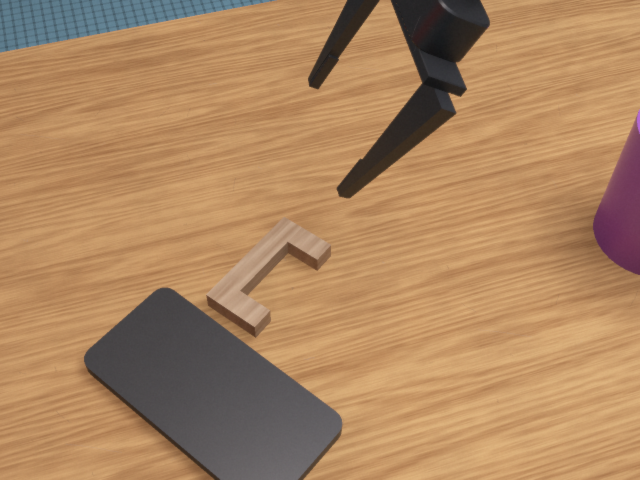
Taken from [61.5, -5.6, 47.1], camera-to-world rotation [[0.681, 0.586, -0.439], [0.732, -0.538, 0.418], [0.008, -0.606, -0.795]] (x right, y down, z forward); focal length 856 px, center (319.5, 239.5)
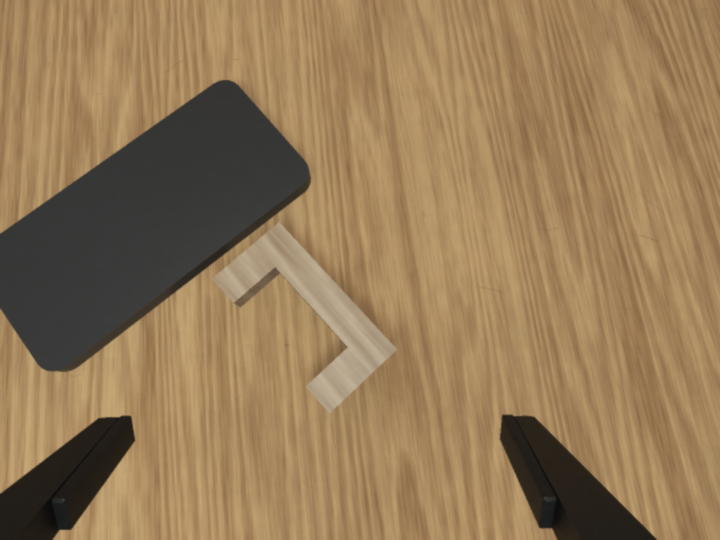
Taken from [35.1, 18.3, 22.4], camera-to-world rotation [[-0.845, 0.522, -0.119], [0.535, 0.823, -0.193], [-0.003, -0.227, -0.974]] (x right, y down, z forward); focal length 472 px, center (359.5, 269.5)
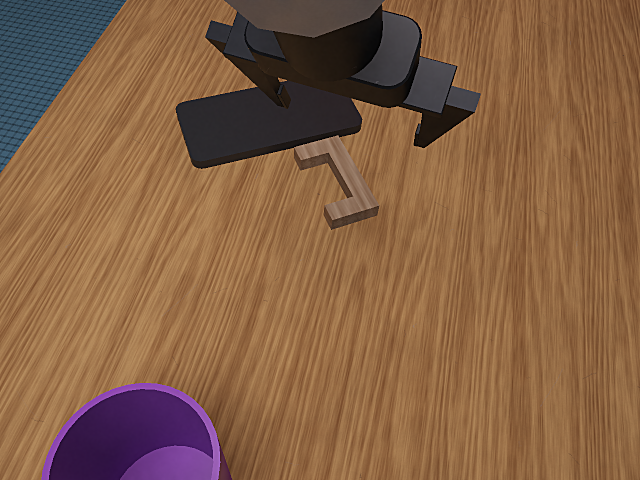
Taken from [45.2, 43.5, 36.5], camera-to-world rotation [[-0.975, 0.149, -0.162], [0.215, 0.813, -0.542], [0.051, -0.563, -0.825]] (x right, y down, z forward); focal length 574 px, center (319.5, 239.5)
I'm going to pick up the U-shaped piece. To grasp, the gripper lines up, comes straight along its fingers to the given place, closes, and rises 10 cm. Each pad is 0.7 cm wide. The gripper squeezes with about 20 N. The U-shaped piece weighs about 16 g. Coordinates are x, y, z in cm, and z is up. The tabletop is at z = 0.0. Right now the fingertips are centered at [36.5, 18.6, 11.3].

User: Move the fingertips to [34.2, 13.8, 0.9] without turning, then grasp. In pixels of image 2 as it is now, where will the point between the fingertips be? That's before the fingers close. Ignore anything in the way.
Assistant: [324, 285]

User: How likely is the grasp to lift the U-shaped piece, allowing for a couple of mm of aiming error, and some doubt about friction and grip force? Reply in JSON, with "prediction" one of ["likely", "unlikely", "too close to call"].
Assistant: {"prediction": "unlikely"}

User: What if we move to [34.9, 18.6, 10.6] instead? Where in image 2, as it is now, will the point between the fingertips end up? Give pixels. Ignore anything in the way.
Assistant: [376, 386]

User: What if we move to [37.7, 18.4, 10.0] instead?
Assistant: [274, 443]

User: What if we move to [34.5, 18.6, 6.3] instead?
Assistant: [381, 378]
